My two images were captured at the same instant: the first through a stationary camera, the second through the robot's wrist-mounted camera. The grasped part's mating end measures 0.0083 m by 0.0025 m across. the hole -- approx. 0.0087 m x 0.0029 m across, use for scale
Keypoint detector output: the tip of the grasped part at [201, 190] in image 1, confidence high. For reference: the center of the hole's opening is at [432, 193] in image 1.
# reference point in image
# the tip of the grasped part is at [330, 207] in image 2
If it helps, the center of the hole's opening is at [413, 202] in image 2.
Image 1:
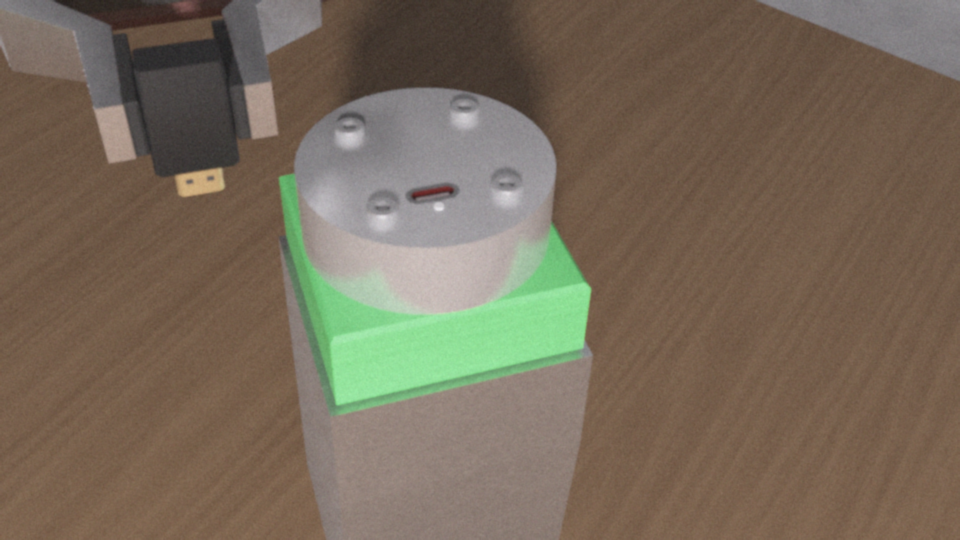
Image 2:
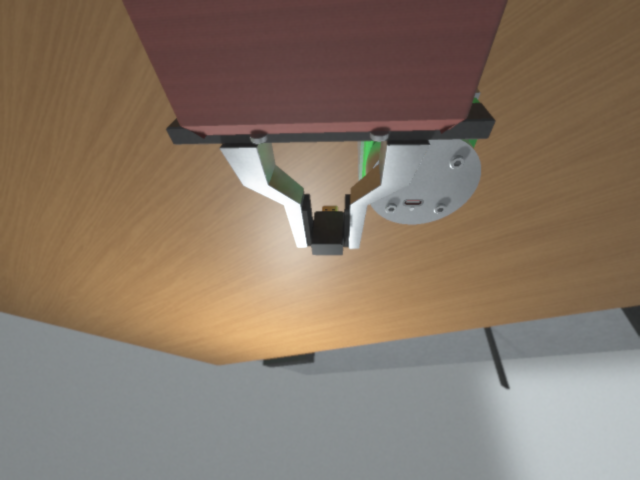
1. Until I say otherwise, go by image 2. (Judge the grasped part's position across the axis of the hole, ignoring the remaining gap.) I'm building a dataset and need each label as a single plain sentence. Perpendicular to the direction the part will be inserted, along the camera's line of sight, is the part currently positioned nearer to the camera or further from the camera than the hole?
It is positioned nearer to the camera.
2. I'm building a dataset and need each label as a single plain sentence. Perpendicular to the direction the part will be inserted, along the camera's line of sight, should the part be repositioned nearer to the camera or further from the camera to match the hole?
It should be repositioned further from the camera.
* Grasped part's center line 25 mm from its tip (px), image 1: [179, 71]
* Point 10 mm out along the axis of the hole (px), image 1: [432, 151]
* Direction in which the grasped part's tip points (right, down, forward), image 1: [-0.03, 0.73, 0.68]
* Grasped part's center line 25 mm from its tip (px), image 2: [327, 244]
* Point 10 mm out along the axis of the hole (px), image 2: [416, 215]
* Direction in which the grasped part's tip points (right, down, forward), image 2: [0.08, -0.75, 0.66]
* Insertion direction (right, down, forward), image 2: [0.08, -0.75, 0.66]
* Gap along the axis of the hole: 8 mm
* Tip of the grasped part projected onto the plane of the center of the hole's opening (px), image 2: [331, 197]
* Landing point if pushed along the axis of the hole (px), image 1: [208, 223]
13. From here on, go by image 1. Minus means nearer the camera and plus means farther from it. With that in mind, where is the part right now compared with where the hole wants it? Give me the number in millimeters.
-3 mm
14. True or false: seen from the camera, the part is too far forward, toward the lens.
True
